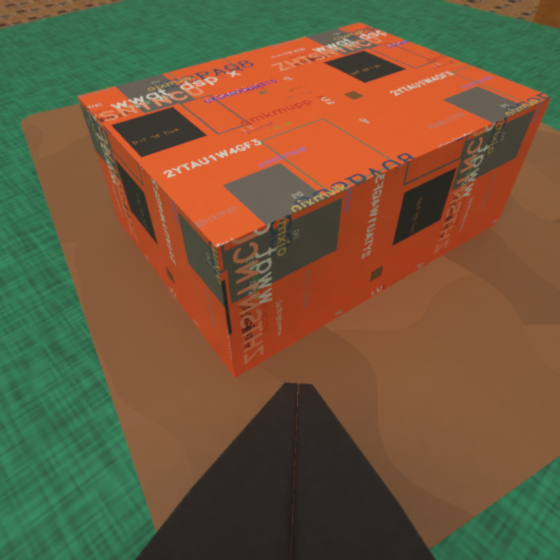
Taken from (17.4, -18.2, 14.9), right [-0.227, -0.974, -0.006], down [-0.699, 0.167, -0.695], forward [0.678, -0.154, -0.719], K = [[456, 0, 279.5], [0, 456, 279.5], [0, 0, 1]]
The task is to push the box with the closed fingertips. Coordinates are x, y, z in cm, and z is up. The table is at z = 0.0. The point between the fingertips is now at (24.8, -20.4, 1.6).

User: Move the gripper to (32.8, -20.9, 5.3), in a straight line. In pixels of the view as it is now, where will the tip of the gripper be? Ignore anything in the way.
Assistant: (259, 163)

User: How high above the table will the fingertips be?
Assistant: 5.3 cm

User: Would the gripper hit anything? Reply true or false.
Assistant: true
